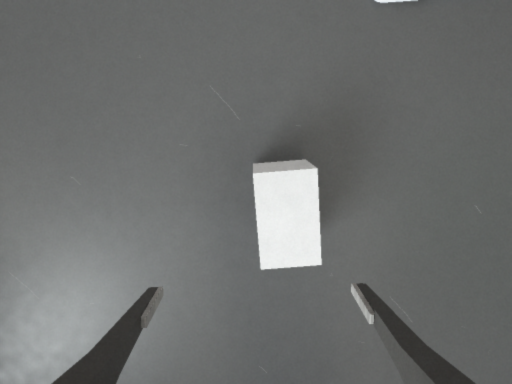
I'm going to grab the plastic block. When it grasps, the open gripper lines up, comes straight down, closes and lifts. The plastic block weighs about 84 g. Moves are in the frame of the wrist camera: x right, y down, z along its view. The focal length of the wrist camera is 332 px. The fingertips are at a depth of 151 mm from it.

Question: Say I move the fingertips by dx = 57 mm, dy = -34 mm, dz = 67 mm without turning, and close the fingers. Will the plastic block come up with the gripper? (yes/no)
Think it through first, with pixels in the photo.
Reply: Open fingertips: (279, 208) and (409, 206)
Their height above the table: 19 mm
Way in: a finger hits the plastic block at (279, 222).
Answer: no
